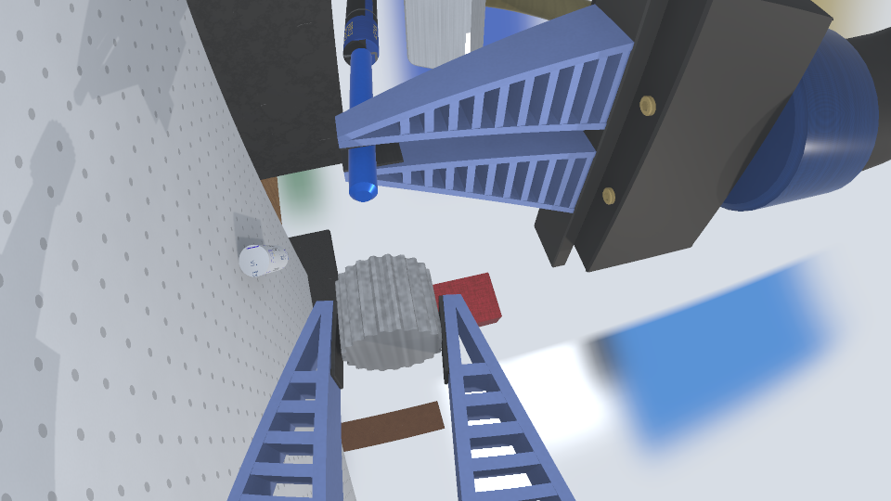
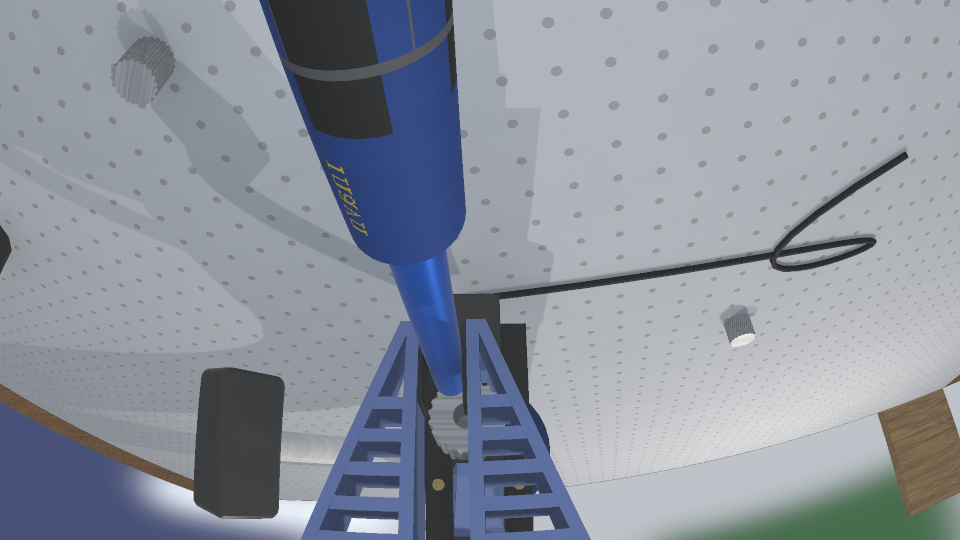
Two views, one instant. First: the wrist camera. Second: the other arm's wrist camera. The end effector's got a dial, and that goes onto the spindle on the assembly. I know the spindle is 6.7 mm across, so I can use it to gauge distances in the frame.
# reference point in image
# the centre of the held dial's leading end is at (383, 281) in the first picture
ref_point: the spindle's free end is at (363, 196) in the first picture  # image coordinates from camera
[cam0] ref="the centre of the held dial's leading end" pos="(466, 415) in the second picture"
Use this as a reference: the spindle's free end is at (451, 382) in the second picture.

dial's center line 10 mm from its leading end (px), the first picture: (389, 325)
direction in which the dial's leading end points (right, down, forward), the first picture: [-0.20, -0.80, 0.56]
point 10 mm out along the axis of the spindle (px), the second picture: (454, 393)
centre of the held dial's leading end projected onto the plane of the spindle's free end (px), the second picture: (462, 395)
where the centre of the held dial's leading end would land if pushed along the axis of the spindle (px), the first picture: (377, 201)

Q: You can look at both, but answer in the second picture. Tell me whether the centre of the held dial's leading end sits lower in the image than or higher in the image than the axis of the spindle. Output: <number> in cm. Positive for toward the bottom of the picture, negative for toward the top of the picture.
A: 0.29

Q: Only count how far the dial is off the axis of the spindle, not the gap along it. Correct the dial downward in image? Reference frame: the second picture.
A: No

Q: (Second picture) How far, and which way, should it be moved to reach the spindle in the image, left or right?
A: 2.4 mm left

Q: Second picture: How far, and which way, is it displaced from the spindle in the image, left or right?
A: 2.4 mm right

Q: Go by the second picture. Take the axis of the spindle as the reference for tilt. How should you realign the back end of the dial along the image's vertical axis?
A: Tilt it up

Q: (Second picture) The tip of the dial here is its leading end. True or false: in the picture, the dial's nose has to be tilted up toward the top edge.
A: False
